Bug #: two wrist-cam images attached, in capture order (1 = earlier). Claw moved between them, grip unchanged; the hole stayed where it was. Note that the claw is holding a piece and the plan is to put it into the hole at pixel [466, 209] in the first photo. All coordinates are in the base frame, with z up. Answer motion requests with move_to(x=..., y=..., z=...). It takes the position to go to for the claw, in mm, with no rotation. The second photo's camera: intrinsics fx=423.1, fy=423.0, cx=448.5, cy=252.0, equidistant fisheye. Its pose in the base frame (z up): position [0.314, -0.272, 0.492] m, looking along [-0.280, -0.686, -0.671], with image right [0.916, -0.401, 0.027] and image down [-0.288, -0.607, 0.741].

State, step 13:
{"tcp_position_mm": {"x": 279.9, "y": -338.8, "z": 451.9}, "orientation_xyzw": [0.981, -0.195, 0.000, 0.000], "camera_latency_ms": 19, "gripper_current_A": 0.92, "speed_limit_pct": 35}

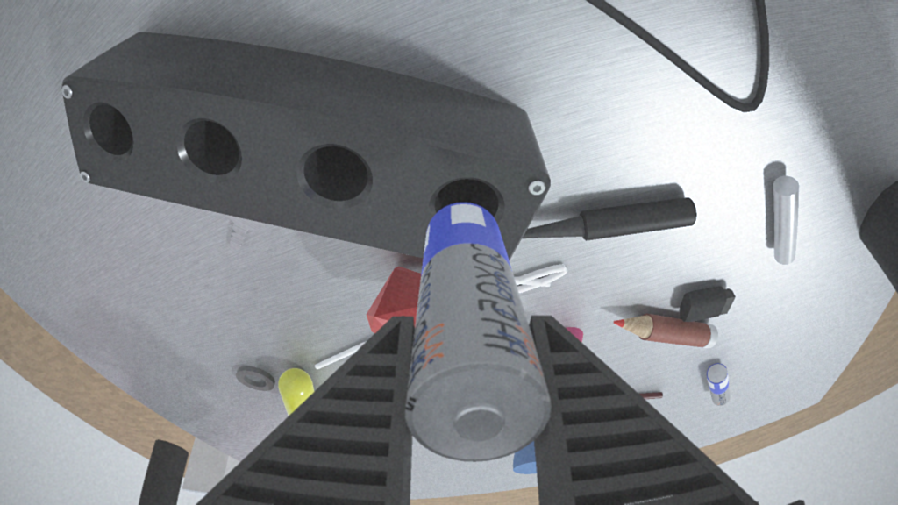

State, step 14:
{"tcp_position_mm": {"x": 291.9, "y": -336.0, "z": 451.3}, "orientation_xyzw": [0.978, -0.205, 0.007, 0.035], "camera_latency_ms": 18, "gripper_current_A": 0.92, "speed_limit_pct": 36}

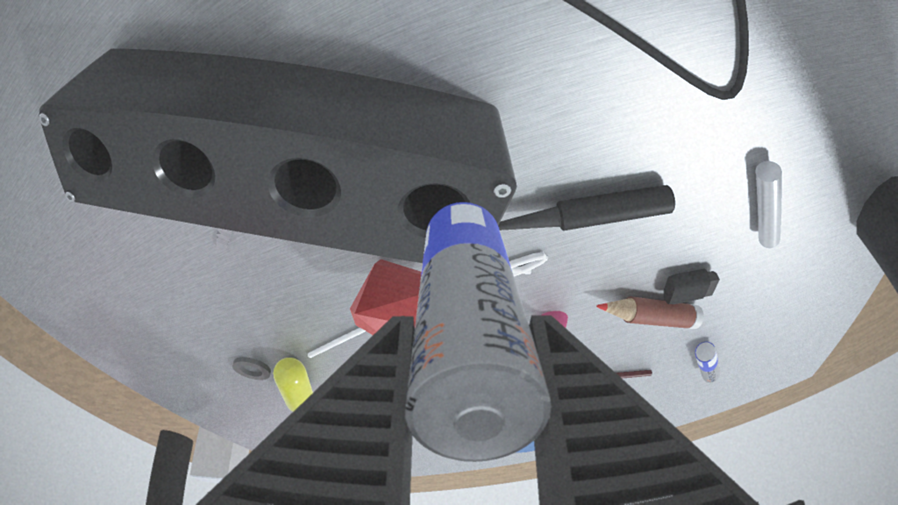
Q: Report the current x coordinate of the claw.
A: 291.9 mm
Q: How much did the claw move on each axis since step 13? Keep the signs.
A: {"x": 12.0, "y": 2.8, "z": -0.6}
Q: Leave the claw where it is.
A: move_to(x=291.9, y=-336.0, z=451.3)
